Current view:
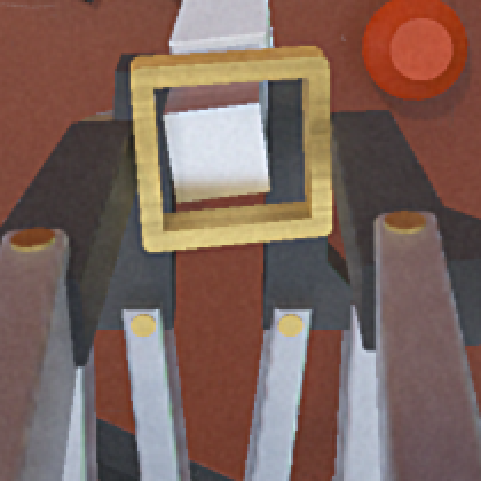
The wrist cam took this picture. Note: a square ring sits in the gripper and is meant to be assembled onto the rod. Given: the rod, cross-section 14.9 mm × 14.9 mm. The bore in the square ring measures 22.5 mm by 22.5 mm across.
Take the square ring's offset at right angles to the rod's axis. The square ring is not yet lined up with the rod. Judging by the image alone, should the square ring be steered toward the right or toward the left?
Toward the left

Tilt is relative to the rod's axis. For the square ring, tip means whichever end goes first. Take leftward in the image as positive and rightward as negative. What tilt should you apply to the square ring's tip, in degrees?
-6°

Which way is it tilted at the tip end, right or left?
left

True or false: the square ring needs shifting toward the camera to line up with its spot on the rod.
False

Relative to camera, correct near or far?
Far

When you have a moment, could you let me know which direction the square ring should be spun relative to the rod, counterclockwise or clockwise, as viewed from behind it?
Counterclockwise
